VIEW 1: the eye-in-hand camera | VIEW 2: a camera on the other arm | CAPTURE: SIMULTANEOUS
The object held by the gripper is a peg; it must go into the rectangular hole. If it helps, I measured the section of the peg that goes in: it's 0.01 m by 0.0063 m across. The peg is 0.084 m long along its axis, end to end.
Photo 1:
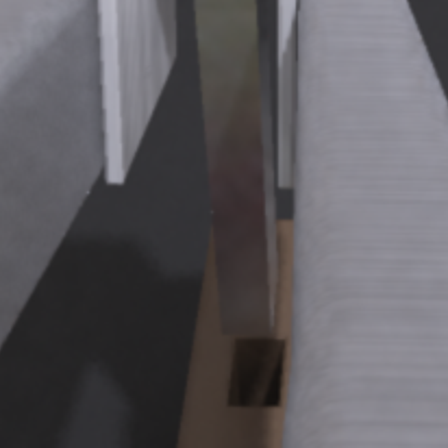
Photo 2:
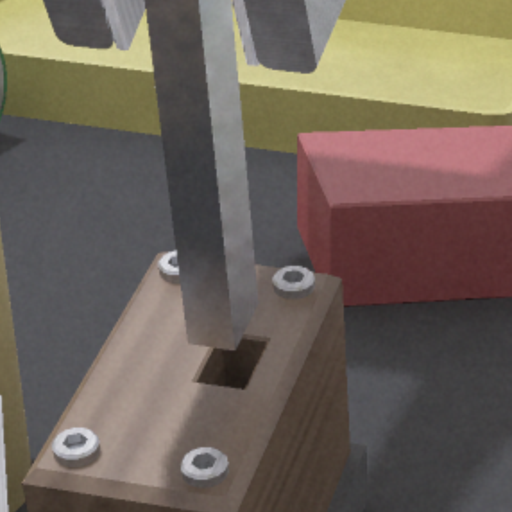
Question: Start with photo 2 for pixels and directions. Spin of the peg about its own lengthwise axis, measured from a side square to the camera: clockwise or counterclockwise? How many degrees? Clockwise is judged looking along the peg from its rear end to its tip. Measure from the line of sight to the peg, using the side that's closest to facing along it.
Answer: clockwise, 22.0°
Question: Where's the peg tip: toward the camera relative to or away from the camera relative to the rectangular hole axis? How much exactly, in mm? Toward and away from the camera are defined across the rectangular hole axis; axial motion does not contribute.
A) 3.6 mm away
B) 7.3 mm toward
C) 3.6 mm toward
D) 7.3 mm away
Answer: C
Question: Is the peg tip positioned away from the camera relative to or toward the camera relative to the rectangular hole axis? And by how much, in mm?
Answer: toward, 3.6 mm
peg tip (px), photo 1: (250, 303)
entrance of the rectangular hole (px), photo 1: (256, 369)
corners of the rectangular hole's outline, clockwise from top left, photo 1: (235, 335), (285, 336), (279, 405), (226, 403)
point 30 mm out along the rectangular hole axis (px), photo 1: (247, 210)
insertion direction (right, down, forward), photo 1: [-0.01, 0.83, 0.56]
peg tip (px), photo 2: (223, 323)
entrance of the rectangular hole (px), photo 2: (231, 359)
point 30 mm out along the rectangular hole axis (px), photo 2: (211, 169)
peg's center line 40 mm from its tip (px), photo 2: (193, 46)
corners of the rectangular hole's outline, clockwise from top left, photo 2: (219, 332), (267, 339), (244, 387), (195, 380)
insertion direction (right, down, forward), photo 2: [0.00, 0.74, 0.67]
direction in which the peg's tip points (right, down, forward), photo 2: [0.00, 0.74, 0.67]
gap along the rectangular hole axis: 8.9 mm
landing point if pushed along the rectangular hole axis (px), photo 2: (229, 376)
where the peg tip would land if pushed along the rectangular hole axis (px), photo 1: (252, 346)
